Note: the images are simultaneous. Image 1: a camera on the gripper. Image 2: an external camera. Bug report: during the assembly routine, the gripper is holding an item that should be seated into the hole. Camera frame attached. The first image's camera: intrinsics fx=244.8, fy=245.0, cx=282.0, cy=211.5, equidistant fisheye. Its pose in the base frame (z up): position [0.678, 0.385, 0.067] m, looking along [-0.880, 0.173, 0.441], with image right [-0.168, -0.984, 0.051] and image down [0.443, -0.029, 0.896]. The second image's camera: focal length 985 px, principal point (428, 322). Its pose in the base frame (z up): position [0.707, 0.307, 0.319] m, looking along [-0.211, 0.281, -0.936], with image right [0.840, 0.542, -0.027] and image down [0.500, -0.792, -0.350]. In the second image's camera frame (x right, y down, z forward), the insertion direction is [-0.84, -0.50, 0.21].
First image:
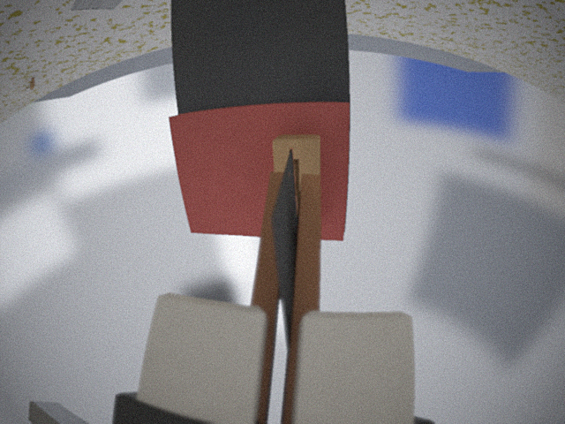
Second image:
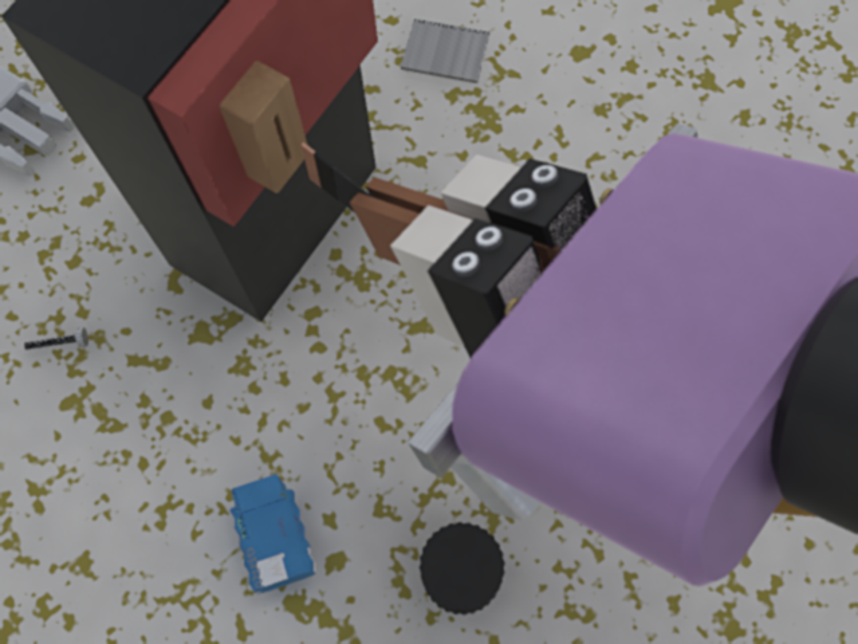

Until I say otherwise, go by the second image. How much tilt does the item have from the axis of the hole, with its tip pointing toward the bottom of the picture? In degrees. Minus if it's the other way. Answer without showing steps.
-7
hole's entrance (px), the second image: (283, 139)
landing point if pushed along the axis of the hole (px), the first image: (296, 174)
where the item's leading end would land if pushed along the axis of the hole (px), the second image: (287, 150)
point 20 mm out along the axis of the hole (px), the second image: (346, 175)

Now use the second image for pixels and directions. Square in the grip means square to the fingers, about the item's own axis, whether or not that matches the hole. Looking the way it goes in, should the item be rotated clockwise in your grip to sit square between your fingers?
Yes

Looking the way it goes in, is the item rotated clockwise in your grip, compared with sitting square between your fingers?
No

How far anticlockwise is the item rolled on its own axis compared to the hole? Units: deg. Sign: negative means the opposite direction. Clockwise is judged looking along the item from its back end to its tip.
2

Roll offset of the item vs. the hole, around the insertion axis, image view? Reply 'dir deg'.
ccw 2
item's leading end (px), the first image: (294, 180)
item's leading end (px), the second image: (306, 161)
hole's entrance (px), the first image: (297, 189)
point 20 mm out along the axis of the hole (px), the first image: (289, 215)
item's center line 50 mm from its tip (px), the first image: (285, 274)
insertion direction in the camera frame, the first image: [0.17, -0.44, 0.88]
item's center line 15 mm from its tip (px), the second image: (350, 195)

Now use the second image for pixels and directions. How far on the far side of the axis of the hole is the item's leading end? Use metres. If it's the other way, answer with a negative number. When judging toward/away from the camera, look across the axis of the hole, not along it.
0.0053

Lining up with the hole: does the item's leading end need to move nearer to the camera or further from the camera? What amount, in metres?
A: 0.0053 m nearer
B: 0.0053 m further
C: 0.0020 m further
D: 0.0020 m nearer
A
